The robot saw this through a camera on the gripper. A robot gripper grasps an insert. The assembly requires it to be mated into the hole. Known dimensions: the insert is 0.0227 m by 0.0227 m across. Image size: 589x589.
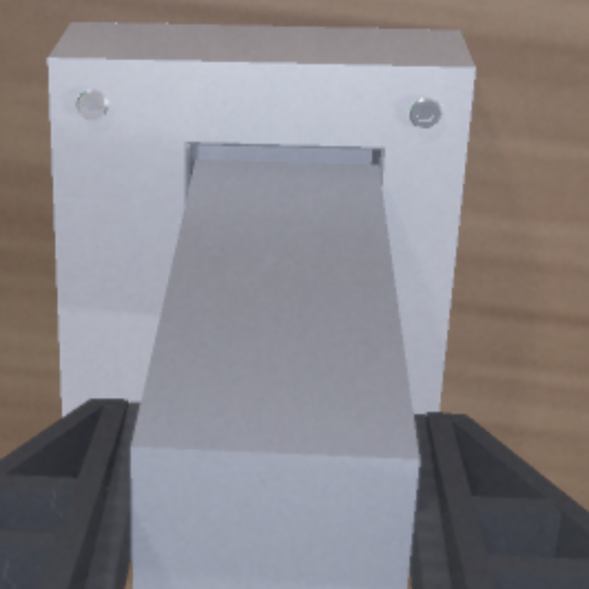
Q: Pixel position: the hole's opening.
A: (280, 238)
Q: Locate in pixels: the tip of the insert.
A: (283, 247)
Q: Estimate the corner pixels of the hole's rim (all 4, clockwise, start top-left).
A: (189, 145), (381, 151), (367, 326), (187, 319)
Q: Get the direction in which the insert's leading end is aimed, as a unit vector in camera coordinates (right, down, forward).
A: [0.09, -0.48, 0.87]
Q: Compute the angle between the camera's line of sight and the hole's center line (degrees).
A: 21°
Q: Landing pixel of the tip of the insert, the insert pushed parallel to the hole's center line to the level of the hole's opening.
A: (283, 241)
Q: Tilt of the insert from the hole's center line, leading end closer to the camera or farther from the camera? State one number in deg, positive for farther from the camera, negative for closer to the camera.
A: 0
